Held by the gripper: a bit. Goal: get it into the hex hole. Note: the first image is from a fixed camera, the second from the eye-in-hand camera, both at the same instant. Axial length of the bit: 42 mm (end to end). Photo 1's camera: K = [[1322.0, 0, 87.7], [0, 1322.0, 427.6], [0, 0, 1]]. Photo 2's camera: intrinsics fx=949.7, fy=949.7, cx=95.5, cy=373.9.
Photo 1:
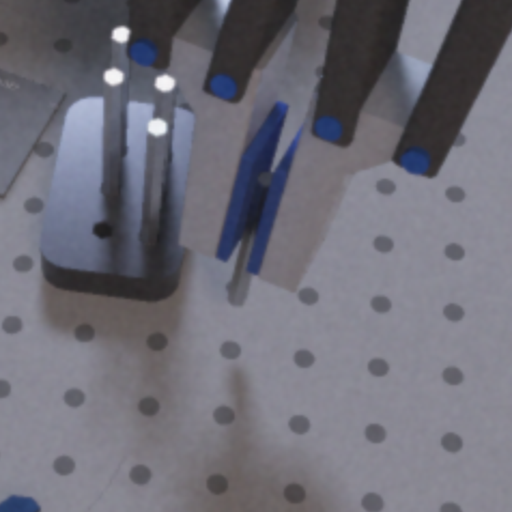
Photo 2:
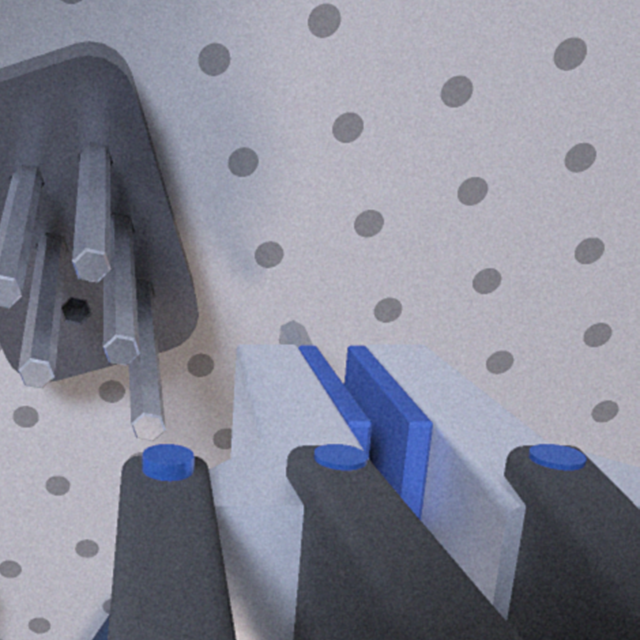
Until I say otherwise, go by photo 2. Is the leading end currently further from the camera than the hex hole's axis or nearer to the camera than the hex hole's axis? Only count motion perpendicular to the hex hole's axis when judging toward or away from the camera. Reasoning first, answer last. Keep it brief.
Photo 2: leading end at (291, 331), hex hole at (75, 311)
Photo 1: leading end at (236, 299), hex hole at (102, 229)
Let g be the gap along the axis, d the offset away from photo 2's camera, and s the offset to the right in photo 2
s ≈ 32.1 mm
In photo 2 it looks 1.0 mm out along the axis: 0.45 g + 0.87 d - 0.22 s = 1.0
In photo 1 it looks -14.2 mm out along the axis: 0.57 g - 0.79 d - 0.22 s = -14.2
Solving: g = 0.2 mm, d = 9.2 mm
Answer: Further
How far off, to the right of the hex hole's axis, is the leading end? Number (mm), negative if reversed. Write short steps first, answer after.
Leading end at (291, 331), hex hole at (75, 311)
Gap along the axis ≈ 0.2 mm
Pushed straight in, it lands at (291, 330)
Its miss has a component of 210.1 px to the right
Scale that way ≈ 6.54 px/mm
Offset = 210.1 / 6.54 = 32.1 mm
Answer: 32.1
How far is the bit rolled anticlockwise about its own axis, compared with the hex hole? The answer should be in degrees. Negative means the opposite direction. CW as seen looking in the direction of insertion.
-18
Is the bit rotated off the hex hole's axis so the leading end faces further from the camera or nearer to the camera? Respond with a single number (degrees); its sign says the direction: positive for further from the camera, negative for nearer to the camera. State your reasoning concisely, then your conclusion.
If it were straight, the bit would be seen about 30° from end-on
It's seen about 29° from end-on
Its tail end leans 30 - 29 = 1° nearer to the camera, so its leading end points further from the camera
Answer: 1
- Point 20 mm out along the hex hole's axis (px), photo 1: (104, 173)
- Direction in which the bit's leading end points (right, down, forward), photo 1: [-0.04, 0.44, 0.90]
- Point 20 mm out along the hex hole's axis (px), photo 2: (71, 377)
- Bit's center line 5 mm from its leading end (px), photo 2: (297, 346)
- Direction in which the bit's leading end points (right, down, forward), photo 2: [-0.02, -0.49, 0.87]
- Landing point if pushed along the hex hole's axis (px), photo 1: (236, 300)
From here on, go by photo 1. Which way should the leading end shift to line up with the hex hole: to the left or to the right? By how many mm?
Left, 30.0 mm
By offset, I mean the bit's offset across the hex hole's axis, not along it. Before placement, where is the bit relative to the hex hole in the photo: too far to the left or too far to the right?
It's too far to the right.
